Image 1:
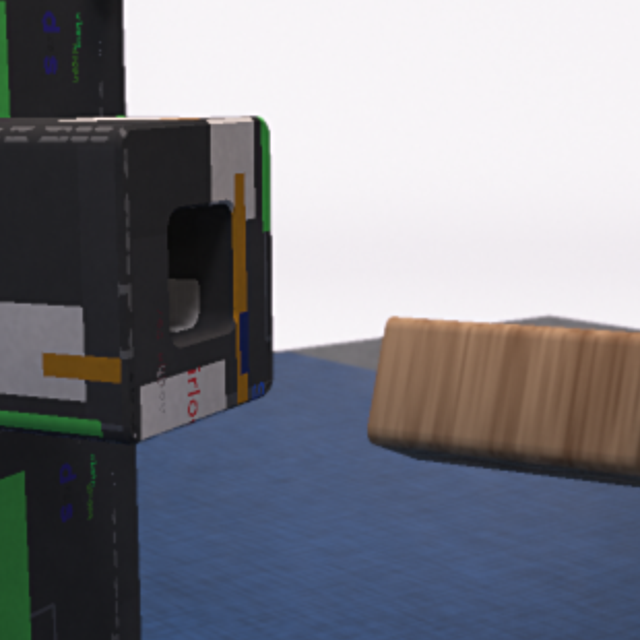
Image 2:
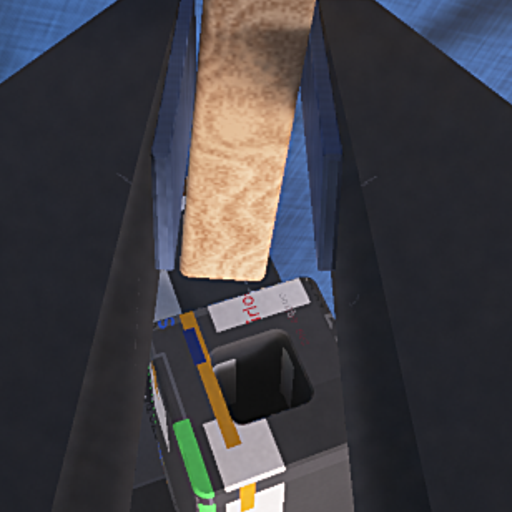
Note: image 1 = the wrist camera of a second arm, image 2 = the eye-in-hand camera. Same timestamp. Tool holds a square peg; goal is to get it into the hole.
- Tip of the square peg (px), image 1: [406, 389]
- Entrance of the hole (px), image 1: [204, 272]
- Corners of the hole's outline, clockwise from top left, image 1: [168, 212], [235, 201], [237, 327], [172, 346]
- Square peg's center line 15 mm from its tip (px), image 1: [580, 406]
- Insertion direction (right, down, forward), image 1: [-0.86, -0.07, 0.51]
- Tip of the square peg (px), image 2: [223, 244]
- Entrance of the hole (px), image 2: [260, 375]
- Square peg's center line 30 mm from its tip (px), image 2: [247, 63]
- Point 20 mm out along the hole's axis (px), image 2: [263, 287]
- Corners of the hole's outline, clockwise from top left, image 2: [207, 352], [283, 327], [315, 398], [234, 426]
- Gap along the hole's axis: 17.7 mm
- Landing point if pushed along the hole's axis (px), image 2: [224, 323]
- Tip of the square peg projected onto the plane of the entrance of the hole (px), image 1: [217, 373]

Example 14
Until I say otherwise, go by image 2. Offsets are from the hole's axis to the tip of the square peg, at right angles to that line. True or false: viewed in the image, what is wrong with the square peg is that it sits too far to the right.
False

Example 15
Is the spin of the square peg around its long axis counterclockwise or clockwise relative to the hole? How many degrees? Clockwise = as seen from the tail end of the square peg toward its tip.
Clockwise, 21°

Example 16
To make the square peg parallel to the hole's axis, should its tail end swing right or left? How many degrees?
Left, 5°

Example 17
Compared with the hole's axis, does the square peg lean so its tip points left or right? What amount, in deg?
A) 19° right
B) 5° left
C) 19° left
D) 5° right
B

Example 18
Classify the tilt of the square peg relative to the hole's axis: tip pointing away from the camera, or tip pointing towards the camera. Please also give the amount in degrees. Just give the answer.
Towards, 2°

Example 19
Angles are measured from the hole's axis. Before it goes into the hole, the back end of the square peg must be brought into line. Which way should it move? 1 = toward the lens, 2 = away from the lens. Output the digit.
1

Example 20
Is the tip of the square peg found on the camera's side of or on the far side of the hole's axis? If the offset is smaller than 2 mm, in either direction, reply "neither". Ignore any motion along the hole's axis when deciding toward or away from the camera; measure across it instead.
Far side

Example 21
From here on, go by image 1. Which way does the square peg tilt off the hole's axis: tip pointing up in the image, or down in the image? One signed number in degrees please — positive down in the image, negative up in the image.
-1
